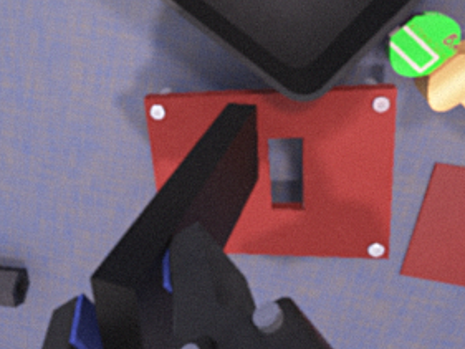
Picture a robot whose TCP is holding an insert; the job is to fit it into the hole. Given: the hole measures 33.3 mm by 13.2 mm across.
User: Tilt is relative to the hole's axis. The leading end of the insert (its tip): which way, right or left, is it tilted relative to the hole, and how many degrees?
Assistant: Right, 13.8°

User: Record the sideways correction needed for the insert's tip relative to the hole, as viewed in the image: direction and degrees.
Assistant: Left, 13.8°

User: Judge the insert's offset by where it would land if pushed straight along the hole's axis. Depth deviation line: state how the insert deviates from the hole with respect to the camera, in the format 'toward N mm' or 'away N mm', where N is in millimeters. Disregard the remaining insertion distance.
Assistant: toward 20.4 mm

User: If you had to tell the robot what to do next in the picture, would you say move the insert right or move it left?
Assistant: I'd say move it right.

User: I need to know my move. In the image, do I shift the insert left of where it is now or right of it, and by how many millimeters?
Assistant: Right of it, 16.1 mm

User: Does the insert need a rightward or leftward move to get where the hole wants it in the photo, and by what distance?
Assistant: Rightward, 16.1 mm

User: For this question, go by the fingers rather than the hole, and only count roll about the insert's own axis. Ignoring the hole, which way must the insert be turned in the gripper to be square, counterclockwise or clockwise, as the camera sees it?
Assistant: It must be turned counterclockwise in the gripper.

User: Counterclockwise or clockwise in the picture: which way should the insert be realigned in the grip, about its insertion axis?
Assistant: counterclockwise
